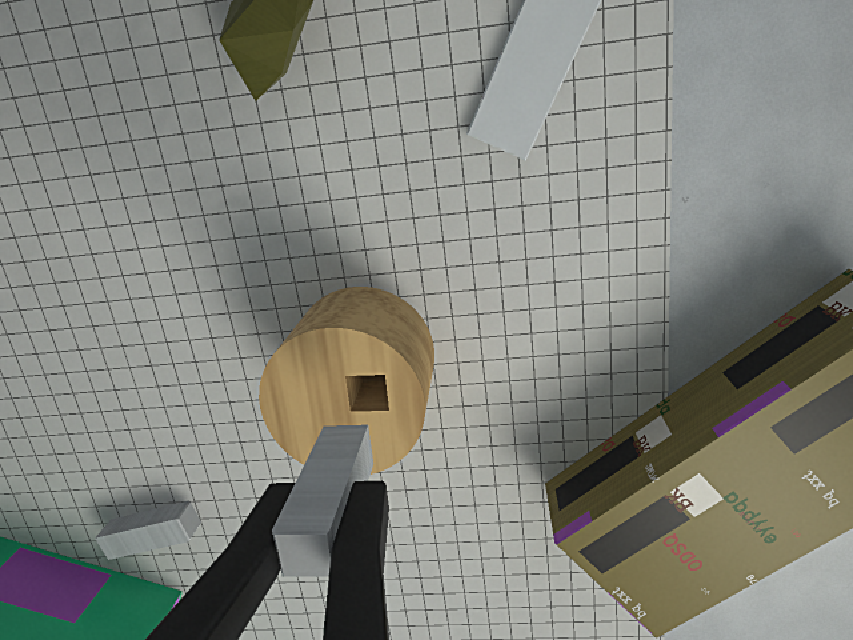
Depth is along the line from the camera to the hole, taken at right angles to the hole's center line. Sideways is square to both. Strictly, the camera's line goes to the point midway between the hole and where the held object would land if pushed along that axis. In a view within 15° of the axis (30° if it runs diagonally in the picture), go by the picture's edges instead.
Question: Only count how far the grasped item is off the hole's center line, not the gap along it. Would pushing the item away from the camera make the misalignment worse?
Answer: Yes

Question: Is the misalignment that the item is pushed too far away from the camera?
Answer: Yes
